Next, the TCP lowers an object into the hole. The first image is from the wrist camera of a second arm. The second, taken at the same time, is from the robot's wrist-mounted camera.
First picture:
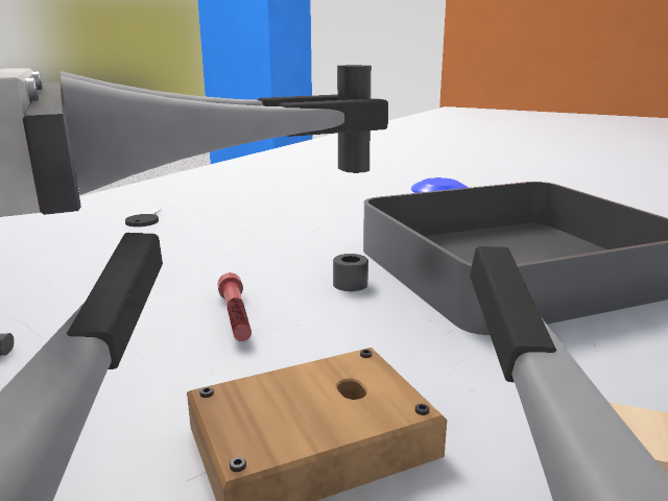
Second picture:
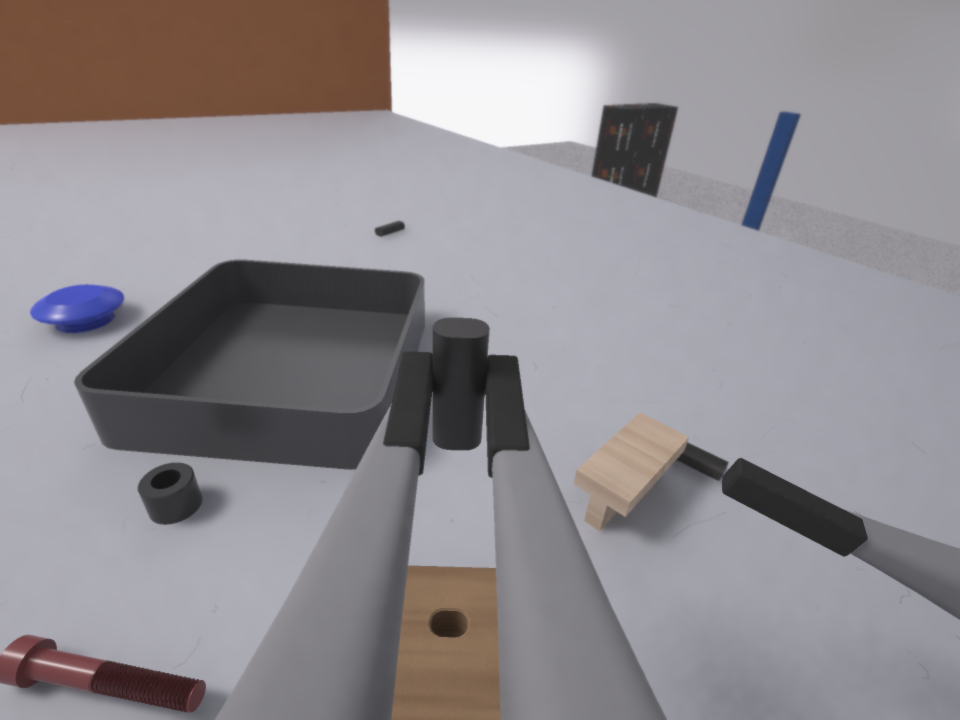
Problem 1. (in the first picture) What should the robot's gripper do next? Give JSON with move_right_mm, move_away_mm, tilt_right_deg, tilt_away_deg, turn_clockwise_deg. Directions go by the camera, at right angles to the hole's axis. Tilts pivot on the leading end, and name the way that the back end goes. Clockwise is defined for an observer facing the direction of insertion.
{"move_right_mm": 0.0, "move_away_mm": 0.0, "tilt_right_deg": 0, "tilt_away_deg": 0, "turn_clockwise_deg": 0}
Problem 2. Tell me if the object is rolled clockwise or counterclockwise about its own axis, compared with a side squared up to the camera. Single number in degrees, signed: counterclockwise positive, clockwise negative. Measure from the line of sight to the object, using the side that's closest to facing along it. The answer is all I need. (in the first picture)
27
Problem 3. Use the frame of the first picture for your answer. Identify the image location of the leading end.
[353, 169]
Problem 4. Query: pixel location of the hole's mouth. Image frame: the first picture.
[351, 388]
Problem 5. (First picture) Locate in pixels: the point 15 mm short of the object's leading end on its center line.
[353, 115]
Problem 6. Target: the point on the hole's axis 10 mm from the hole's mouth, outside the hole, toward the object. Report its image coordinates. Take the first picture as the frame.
[351, 362]
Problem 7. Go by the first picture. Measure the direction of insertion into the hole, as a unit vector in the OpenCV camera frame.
[0.00, 0.94, 0.34]
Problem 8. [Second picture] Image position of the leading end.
[457, 438]
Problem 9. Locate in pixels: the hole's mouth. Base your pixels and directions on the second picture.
[449, 622]
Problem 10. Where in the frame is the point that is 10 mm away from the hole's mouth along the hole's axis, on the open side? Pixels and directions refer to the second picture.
[450, 603]
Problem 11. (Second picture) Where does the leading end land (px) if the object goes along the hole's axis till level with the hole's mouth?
[449, 622]
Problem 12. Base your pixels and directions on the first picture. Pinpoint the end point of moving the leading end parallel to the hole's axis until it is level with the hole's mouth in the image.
[351, 388]
